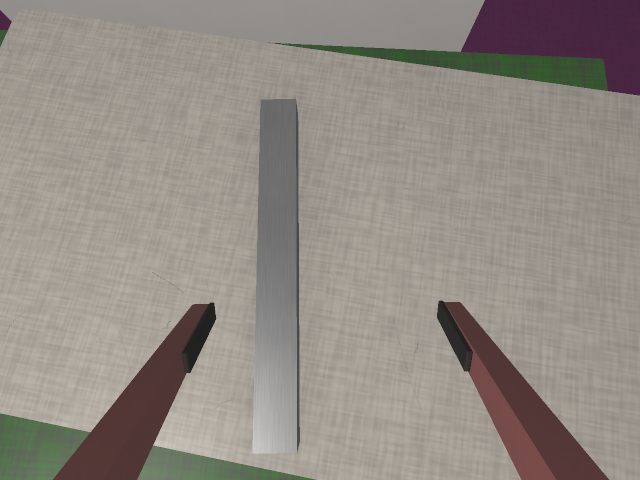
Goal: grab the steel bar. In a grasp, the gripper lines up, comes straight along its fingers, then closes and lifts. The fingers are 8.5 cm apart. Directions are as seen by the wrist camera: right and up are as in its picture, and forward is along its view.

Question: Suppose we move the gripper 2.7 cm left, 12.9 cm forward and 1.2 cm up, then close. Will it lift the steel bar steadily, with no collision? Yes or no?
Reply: Yes

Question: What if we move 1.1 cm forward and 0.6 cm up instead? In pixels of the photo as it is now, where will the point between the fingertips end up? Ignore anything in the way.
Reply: (325, 290)

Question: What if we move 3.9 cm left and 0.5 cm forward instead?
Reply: (226, 307)
